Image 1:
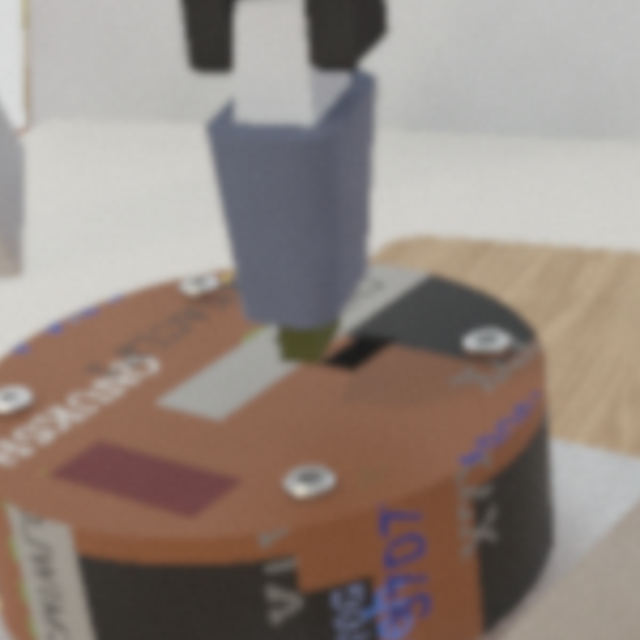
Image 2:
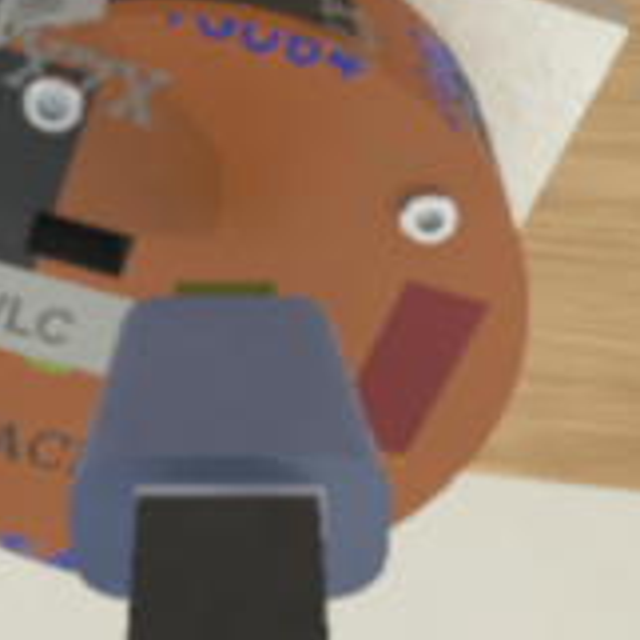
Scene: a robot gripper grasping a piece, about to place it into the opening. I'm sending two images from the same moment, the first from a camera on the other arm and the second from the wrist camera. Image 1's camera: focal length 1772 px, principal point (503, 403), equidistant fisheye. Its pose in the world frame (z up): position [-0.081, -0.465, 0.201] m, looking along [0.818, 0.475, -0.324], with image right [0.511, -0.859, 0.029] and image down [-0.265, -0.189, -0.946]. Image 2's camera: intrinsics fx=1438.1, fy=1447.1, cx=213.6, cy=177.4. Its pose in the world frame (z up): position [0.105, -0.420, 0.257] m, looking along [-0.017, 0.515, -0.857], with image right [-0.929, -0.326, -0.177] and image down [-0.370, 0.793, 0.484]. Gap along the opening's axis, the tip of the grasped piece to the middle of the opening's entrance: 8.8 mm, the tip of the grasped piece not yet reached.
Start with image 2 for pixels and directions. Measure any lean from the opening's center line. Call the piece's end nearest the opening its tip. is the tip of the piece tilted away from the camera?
yes

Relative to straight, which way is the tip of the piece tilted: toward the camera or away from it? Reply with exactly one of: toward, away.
away

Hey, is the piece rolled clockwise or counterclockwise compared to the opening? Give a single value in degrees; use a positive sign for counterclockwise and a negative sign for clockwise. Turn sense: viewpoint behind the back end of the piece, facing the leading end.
19

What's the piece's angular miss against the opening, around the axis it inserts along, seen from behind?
19 degrees counterclockwise
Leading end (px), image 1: (311, 345)
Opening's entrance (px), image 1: (358, 351)
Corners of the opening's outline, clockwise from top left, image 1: (319, 363), (363, 332), (396, 339), (352, 371)
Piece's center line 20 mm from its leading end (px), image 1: (300, 204)
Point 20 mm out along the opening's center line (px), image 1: (344, 219)
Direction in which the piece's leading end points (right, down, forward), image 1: [0.02, 0.87, 0.49]
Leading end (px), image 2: (224, 301)
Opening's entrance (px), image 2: (78, 244)
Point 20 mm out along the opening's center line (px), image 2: (60, 363)
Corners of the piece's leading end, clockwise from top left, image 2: (177, 282), (272, 282), (271, 321), (178, 321)
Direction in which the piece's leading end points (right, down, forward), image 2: [-0.01, -0.50, 0.87]
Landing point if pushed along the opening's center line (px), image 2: (225, 253)
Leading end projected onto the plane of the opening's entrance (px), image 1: (318, 404)

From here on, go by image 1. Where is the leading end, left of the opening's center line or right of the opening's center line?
Left

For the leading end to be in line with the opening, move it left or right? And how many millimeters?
6.3 mm right
